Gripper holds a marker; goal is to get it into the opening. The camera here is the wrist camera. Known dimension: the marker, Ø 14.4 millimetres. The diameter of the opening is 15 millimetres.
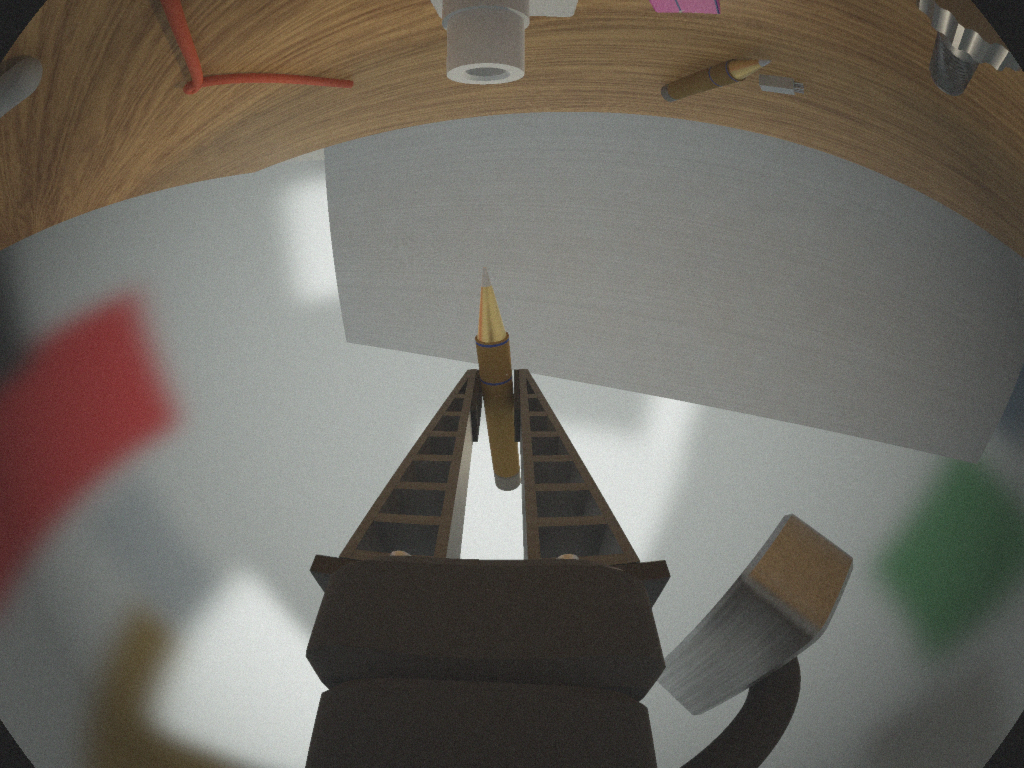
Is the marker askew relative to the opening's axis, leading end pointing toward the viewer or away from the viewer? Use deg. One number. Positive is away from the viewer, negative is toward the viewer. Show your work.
If it were straight, the marker would be seen about 101° from end-on
It's seen about 103° from end-on
Its tail end leans 103 - 101 = 2° away from the viewer, so its leading end points toward the viewer
Answer: -2
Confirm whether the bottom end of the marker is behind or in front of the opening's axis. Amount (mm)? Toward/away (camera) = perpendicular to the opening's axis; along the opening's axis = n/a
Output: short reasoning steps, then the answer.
Leading end at (484, 267), opening at (485, 74)
Gap along the axis ≈ 77.8 mm
Pushed straight in, it lands at (482, 73)
Its miss has a component of 0.7 px toward the viewer
Scale that way ≈ 0.74 px/mm
Offset = 0.7 / 0.74 = 0.9 mm
Answer: 0.9 mm in front
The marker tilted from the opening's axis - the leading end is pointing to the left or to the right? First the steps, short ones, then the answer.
Leading end at (484, 267)
50 mm back along its center line: (496, 376)
If it were straight, that would be at (487, 378)
The difference has a component of 8.8 px to the right
At about 2.23 px/mm, that's 8.8 / 2.23 = 3.9 mm
Its tail end leans asin(3.9 / 50) = 4° that way, so its leading end points to the left
Answer: Left
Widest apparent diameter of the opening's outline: 41 px
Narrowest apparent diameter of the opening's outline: 11 px
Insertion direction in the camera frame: [0.00, -0.86, -0.51]
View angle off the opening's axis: 72°
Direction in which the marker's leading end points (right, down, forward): [-0.08, -0.84, -0.54]
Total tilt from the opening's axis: 5°
